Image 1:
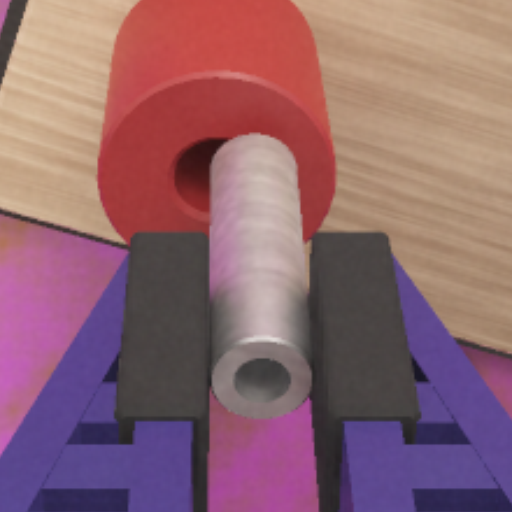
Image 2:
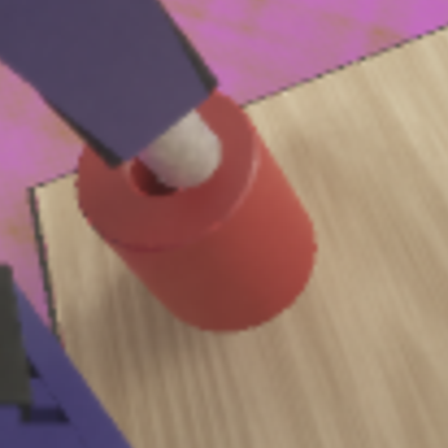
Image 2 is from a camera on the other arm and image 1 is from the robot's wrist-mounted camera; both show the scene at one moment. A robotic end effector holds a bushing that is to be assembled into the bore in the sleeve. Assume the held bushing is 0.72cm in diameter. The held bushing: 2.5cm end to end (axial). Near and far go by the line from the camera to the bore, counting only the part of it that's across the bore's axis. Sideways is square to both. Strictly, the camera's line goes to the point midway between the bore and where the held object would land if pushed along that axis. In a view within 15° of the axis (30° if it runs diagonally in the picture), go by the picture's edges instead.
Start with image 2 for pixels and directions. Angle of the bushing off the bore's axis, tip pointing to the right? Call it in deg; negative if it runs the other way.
3
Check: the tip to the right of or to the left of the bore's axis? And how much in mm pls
Right, 2 mm
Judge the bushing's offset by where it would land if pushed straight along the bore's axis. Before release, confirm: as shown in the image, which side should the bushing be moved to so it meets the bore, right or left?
Left
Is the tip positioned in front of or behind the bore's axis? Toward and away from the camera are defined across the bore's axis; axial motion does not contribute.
In front
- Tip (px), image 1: (253, 170)
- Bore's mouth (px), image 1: (216, 180)
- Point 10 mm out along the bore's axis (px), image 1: (218, 246)
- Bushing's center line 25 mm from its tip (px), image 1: (261, 378)
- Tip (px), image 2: (186, 157)
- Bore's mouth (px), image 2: (161, 162)
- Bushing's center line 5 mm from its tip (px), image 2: (166, 134)
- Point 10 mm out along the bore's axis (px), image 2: (125, 114)
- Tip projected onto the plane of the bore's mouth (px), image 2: (194, 168)
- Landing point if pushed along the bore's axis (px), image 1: (252, 156)
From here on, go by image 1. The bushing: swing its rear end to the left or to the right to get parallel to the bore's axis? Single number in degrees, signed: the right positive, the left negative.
1
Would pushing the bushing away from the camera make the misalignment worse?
No
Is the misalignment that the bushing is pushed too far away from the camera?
No
